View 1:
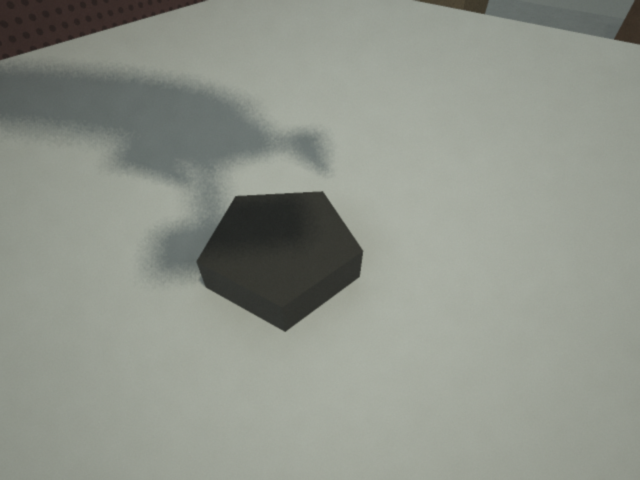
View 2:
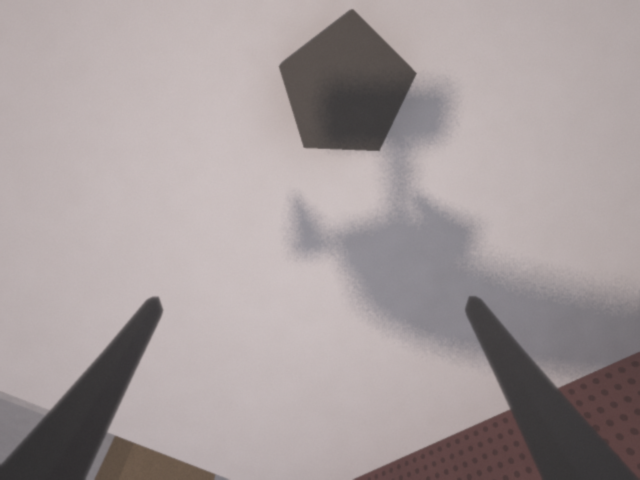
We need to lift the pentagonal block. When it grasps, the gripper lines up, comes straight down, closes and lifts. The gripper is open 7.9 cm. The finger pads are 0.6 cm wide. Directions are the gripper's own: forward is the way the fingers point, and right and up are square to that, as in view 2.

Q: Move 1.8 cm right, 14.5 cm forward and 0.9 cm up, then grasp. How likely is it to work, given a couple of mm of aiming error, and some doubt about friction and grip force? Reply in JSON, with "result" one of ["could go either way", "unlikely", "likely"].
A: {"result": "likely"}

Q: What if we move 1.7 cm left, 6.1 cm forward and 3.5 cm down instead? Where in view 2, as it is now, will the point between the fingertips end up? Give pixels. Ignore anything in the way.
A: (278, 266)

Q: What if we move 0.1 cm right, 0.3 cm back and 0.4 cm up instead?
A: (319, 300)

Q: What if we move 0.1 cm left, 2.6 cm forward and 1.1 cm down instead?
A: (311, 273)

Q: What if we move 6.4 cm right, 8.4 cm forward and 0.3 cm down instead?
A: (451, 182)

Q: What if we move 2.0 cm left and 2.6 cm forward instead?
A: (251, 247)

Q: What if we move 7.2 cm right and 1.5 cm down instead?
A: (567, 340)

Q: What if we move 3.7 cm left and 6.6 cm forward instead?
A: (225, 192)
